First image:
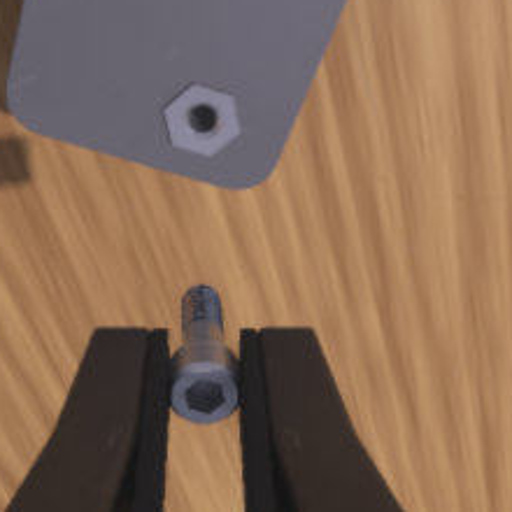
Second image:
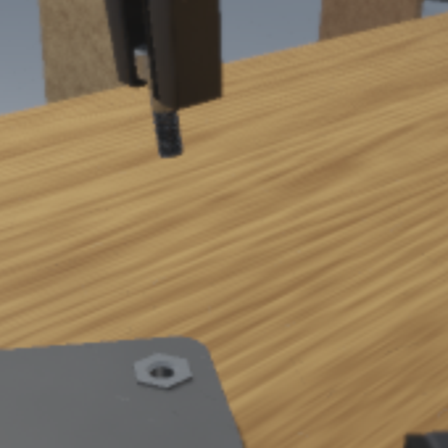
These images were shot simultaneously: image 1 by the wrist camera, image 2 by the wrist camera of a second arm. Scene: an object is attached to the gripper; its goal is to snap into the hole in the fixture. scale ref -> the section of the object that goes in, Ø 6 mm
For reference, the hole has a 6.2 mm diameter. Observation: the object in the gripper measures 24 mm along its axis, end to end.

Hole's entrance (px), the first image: [202, 121]
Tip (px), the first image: [201, 300]
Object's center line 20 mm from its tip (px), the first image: [203, 376]
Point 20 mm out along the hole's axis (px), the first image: [202, 166]
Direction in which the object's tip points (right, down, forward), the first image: [-0.02, -0.41, 0.91]
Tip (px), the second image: [171, 153]
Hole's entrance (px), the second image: [162, 369]
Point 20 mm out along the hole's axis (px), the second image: [162, 303]
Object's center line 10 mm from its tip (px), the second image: [164, 111]
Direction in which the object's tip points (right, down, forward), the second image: [0.15, 0.82, 0.56]
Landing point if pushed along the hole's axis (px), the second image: [170, 367]
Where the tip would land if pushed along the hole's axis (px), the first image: [202, 131]
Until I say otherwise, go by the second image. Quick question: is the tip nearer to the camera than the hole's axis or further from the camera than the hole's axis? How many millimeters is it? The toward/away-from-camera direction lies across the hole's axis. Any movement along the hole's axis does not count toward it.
Further, 1.0 mm
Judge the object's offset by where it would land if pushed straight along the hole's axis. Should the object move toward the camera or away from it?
toward
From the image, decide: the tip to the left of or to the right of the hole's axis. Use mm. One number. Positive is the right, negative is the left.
2.0
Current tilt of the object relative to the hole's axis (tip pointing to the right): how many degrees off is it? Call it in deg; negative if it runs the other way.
8.5
